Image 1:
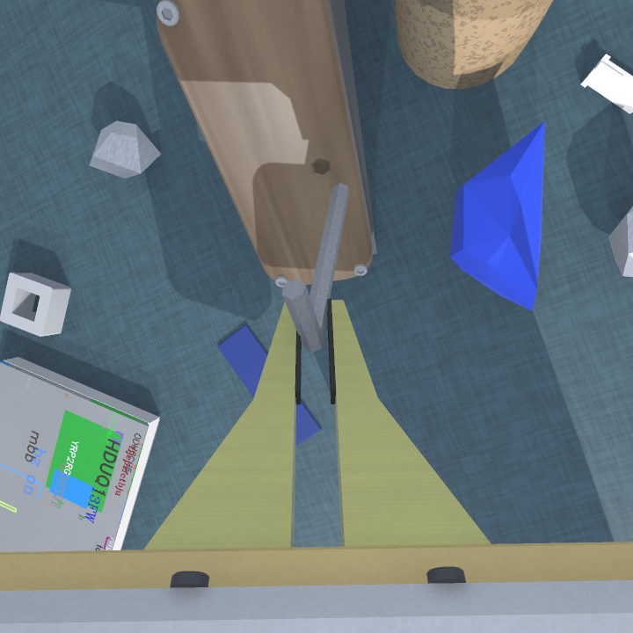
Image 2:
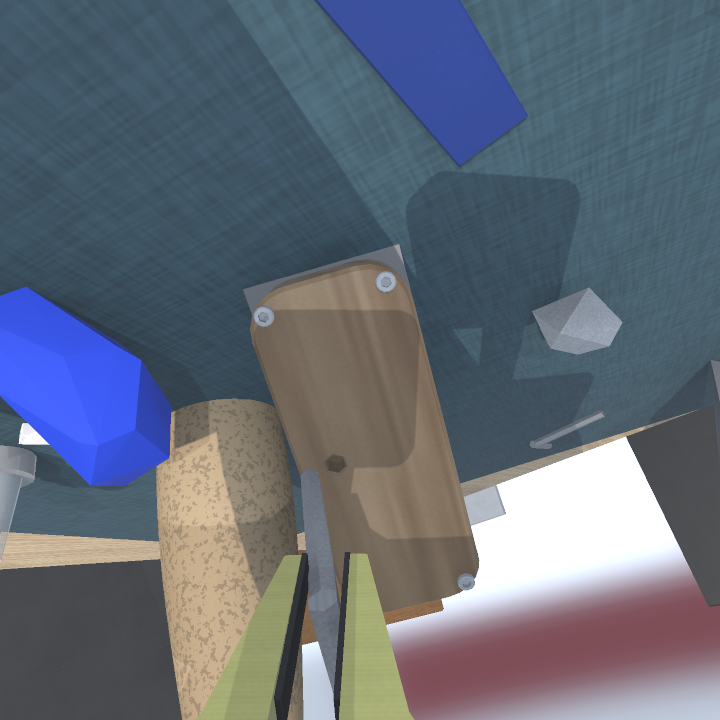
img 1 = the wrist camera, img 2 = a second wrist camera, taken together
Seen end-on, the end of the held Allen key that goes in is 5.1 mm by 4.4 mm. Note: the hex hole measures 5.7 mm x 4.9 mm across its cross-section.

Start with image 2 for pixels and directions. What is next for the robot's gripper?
Swing the held Allen key's tail end 7 deg left and 7 deg farther from the camera, pivoting on its leading end. Turn it 3 deg counterclockwise, as seen from its tail end. Shift the held Allen key 6.3 mm right and 0.6 mm farther from the camera. Then push it straight in.
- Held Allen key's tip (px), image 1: [341, 189]
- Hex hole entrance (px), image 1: [321, 167]
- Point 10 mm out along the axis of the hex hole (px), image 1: [320, 186]
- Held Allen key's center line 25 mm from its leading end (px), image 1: [328, 251]
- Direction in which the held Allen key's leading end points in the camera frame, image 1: [0.16, -0.82, 0.55]
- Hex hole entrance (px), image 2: [335, 465]
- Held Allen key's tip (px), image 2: [310, 477]
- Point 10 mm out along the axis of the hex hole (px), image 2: [334, 484]
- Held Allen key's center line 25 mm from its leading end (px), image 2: [316, 526]
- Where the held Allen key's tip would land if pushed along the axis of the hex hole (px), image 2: [312, 460]
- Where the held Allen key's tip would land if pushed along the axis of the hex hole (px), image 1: [341, 172]
